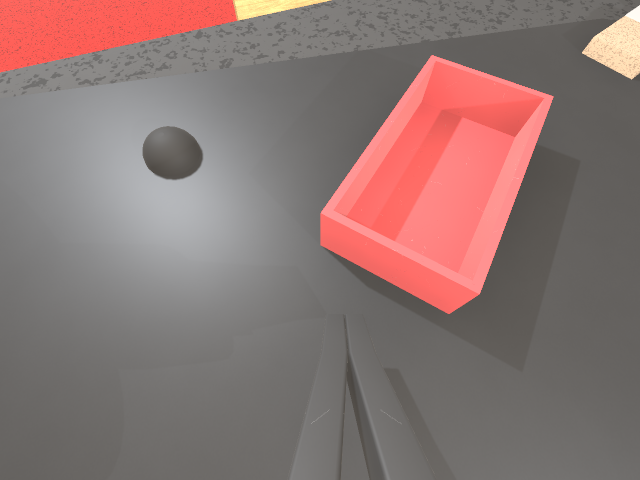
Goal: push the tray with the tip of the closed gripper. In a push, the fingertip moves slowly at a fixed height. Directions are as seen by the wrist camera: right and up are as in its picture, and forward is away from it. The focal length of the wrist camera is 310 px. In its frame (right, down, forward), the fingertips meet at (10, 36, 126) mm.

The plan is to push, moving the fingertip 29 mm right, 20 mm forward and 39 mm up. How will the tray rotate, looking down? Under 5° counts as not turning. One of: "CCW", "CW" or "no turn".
no turn
